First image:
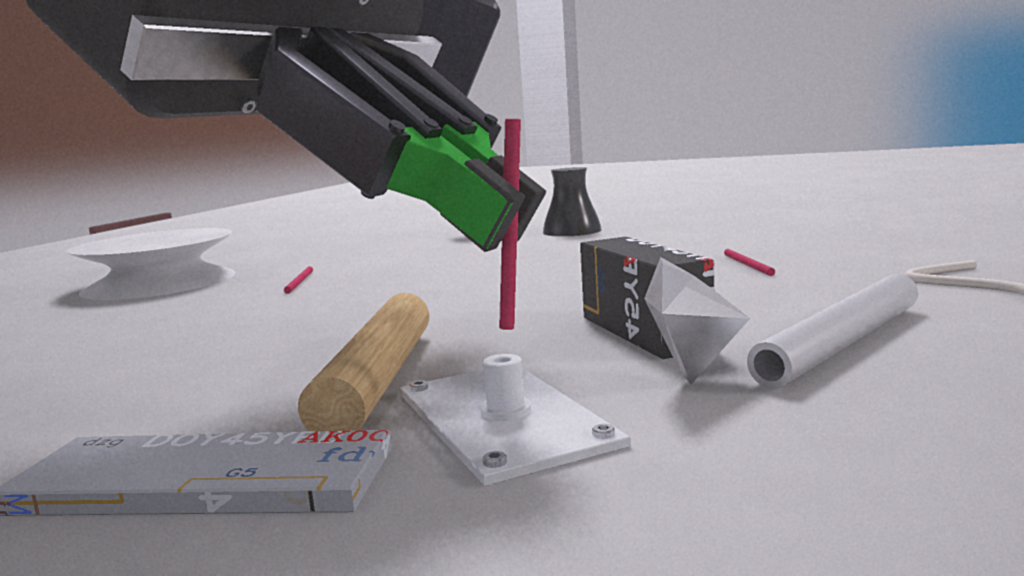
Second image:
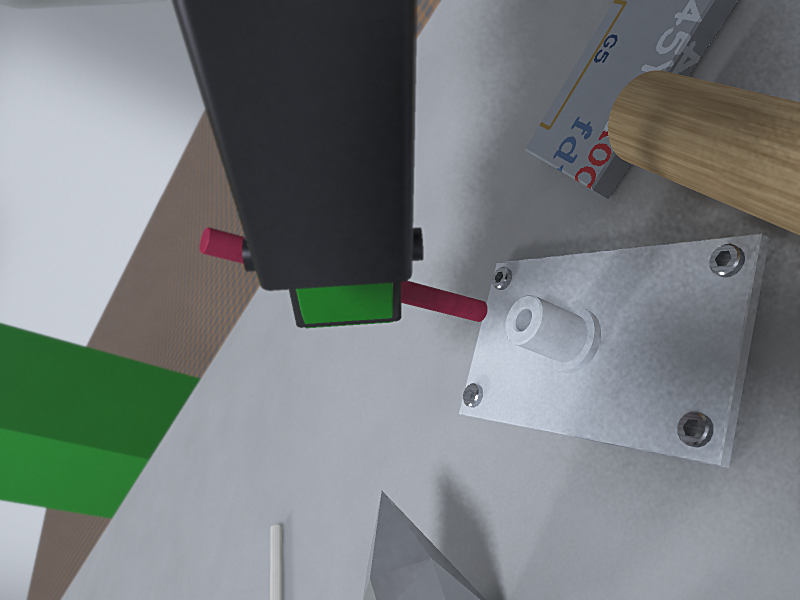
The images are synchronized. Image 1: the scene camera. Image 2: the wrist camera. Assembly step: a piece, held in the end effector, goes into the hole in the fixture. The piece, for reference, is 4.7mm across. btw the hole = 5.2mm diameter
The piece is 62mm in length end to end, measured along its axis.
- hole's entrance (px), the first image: [502, 359]
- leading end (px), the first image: [506, 328]
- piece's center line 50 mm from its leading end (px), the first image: [511, 161]
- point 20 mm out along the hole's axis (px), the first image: [497, 296]
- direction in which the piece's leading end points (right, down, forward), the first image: [-0.03, 0.99, 0.16]
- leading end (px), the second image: [481, 311]
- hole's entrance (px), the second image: [522, 319]
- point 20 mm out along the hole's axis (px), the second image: [452, 289]
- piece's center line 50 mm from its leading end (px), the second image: [268, 256]
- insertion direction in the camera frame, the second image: [0.82, 0.32, 0.48]
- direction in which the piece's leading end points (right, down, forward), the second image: [0.83, 0.20, 0.51]
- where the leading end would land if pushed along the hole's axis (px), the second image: [514, 325]
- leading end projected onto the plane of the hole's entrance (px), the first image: [509, 360]

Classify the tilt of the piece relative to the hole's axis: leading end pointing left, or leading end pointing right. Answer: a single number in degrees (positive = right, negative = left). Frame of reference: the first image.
-6

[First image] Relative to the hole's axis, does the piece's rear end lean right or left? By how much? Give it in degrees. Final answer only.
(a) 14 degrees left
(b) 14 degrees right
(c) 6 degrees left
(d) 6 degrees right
d

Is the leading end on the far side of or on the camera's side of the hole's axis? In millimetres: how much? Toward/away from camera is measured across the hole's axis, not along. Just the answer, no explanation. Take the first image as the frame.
camera's side, 1 mm

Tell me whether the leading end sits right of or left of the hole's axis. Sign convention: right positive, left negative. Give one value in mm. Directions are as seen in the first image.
2

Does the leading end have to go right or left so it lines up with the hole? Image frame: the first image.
left

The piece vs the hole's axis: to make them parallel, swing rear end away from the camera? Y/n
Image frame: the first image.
no

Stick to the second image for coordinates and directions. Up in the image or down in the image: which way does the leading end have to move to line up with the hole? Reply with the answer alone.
up

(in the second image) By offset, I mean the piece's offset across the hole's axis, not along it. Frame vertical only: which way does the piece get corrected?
Toward the top
